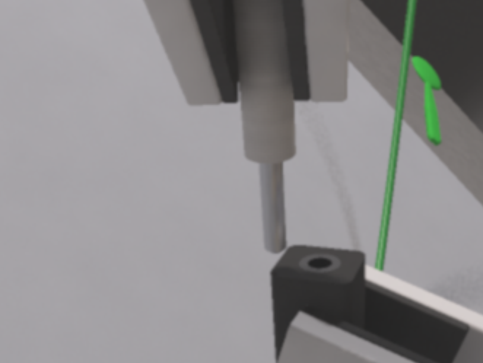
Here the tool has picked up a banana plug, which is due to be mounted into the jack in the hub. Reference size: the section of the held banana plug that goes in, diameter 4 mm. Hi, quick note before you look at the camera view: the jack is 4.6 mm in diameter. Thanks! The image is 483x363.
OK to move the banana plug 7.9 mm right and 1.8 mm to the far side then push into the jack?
Not yet. Swing the banana plug's tail end 4 degrees to the far side, pivoting on its tip. Then make that move, and guide it straight in.

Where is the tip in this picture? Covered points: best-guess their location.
(275, 249)

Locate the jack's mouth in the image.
(319, 263)

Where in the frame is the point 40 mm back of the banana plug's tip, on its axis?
(262, 10)

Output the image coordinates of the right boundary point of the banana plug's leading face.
(283, 249)

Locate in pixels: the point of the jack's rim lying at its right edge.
(332, 262)

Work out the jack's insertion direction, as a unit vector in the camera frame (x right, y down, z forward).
[0.03, 0.85, 0.52]

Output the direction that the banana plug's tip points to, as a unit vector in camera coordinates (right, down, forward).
[0.03, 0.81, 0.58]

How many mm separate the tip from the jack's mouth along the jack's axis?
3.9 mm

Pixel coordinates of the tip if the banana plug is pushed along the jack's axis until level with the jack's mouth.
(276, 269)

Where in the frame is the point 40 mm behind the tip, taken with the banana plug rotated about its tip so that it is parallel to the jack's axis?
(262, 6)
